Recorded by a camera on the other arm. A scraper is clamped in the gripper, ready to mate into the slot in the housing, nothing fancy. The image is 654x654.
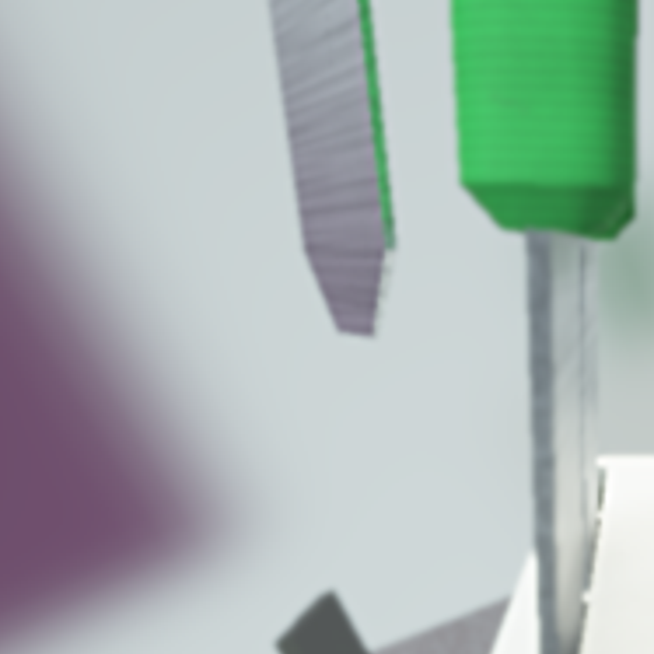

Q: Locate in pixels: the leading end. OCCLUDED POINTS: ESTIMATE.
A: (357, 335)
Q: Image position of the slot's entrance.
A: (598, 486)
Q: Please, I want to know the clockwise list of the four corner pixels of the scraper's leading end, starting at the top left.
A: (337, 332), (342, 332), (378, 338), (372, 338)
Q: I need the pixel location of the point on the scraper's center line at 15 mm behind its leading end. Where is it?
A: (336, 172)
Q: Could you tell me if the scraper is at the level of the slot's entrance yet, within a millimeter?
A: No
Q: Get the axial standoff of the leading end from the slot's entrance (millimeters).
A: 16
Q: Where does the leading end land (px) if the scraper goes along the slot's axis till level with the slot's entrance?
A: (371, 492)
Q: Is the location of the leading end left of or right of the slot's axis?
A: Left
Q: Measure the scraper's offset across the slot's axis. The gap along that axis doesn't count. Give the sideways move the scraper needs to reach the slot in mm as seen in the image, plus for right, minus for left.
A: +26 mm
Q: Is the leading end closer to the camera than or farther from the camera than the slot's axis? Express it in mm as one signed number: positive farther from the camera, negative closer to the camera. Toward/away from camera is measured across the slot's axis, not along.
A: -2
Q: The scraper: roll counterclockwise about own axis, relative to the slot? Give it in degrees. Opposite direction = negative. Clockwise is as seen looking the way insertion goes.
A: 31
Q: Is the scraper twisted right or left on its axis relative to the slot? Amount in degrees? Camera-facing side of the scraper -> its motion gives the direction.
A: 31° right
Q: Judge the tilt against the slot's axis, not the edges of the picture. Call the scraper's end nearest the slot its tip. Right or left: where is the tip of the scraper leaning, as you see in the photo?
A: right
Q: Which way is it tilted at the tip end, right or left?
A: right
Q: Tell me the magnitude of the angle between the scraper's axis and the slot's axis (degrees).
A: 2
